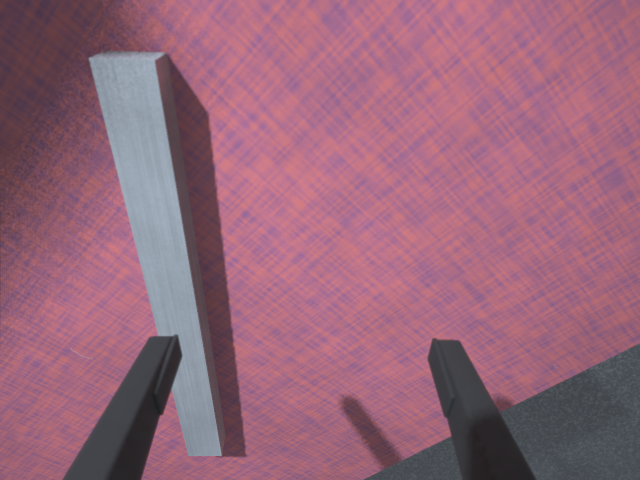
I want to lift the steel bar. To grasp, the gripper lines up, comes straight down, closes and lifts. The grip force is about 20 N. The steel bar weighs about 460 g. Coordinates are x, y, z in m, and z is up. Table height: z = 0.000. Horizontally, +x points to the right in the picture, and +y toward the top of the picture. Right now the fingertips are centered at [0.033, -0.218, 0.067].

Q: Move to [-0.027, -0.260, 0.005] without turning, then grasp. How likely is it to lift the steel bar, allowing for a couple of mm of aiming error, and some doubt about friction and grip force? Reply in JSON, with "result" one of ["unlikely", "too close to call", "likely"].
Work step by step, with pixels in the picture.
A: Open fingertips: [102, 308] and [260, 311]
Their height above the table: 0.005 m
Way in: clear.
The fingers overlap it by 0.008 m from their tips.
Width at the pads: 0.019 m
Once gripped, the pads press on it head-on.
Weight: about 460 g
Center of mass: [180, 311], 0.000 m horizontally from the middle of where it's gripped
The pads can hold that.
Answer: {"result": "likely"}

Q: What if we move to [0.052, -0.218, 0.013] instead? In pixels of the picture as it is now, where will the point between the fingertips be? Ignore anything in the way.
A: [355, 245]

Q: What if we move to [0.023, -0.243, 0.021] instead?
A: [285, 305]
